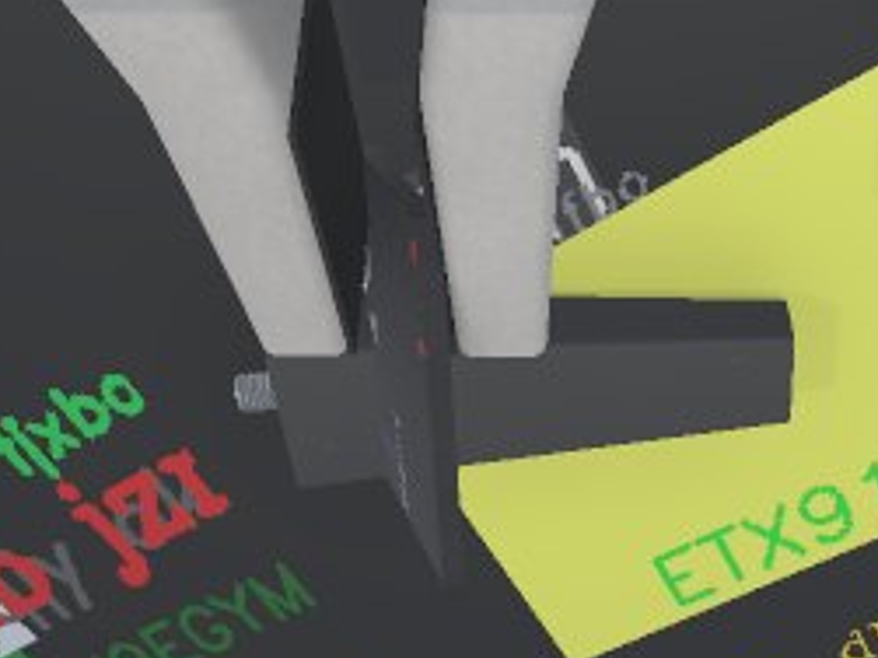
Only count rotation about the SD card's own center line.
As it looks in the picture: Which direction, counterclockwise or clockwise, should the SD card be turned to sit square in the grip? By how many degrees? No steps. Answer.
Clockwise, 21 degrees
